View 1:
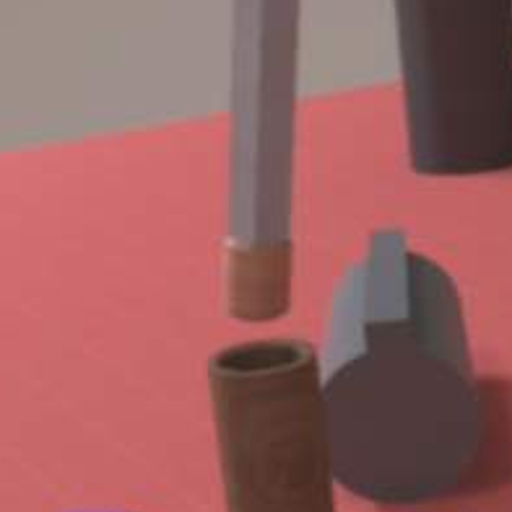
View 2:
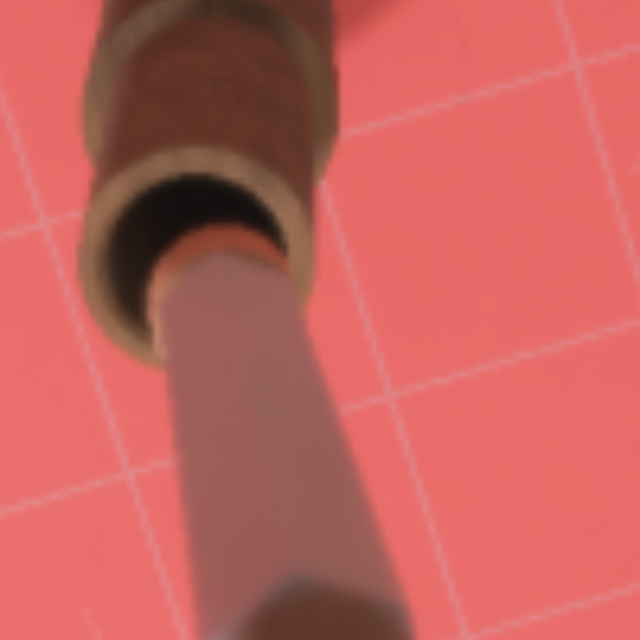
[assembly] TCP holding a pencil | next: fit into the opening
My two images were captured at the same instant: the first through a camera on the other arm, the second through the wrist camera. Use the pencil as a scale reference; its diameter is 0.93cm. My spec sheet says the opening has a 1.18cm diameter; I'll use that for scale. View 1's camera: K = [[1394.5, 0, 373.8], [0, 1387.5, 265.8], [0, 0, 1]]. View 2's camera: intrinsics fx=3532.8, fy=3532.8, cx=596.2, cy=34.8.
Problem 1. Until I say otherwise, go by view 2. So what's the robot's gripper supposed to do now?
Tilt the pencil's tail end 3° left and 8° farther from the camera, pivoting on its leading end. Shift the pencil 1.8 mm left. Then guide it straight in.
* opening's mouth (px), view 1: (261, 355)
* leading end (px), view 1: (256, 313)
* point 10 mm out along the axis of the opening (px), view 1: (252, 287)
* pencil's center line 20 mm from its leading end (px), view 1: (261, 171)
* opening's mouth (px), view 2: (197, 262)
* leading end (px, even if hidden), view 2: (223, 296)
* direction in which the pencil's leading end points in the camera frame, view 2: [-0.14, -0.08, 0.99]
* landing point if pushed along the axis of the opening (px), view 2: (225, 265)
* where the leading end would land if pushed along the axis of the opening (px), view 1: (262, 359)
